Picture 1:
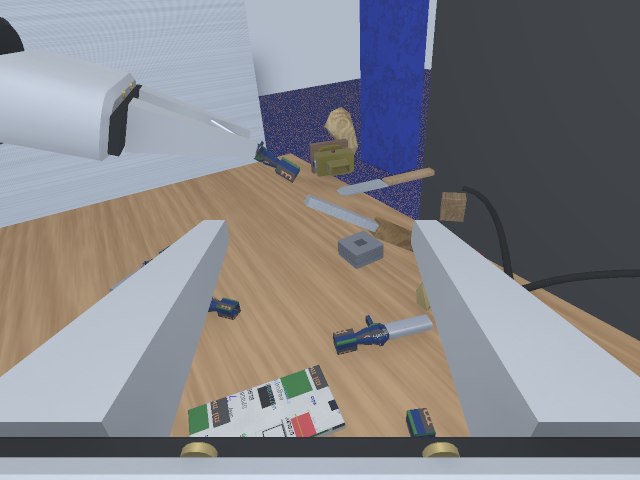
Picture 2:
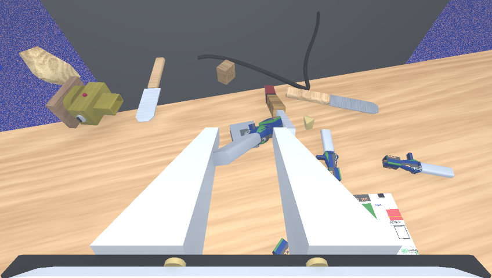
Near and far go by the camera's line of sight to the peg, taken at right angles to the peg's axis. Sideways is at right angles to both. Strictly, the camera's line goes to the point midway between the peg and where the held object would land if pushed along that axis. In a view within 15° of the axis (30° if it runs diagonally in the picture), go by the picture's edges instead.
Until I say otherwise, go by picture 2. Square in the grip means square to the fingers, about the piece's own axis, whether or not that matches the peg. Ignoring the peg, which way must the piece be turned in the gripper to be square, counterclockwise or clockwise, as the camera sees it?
It must be turned clockwise in the gripper.

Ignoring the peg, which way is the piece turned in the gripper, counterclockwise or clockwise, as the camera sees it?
It's turned counterclockwise in the gripper.

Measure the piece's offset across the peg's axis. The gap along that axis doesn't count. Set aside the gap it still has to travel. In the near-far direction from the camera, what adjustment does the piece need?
Move it farther from the camera.

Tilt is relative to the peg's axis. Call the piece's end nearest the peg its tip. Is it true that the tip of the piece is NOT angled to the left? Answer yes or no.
yes

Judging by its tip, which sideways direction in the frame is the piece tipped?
Right

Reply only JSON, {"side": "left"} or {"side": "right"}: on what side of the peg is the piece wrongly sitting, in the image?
{"side": "left"}

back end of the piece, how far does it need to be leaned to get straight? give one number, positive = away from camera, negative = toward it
+17.0°

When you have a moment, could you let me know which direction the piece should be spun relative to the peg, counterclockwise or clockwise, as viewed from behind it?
Clockwise
